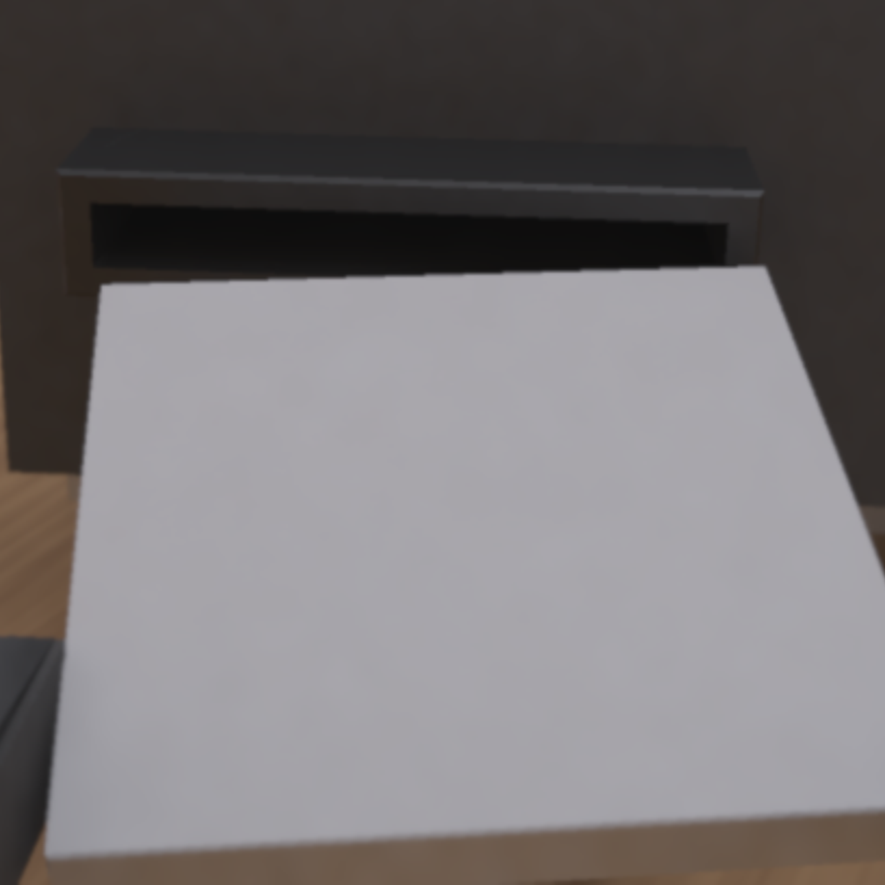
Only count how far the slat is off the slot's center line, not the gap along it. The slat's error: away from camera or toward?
Away from the camera.

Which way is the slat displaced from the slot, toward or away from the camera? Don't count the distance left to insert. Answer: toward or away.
away

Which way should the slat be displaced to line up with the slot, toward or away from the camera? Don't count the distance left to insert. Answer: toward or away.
toward

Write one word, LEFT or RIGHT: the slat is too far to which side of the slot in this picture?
RIGHT

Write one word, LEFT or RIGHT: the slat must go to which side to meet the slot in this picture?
LEFT

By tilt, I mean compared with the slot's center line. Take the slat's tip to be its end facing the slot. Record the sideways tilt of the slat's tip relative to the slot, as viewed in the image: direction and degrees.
Left, 11°

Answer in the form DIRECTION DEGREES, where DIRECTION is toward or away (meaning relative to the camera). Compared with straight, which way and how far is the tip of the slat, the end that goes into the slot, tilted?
toward 17

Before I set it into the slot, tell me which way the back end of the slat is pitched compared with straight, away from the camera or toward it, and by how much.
Away from the camera by 17°
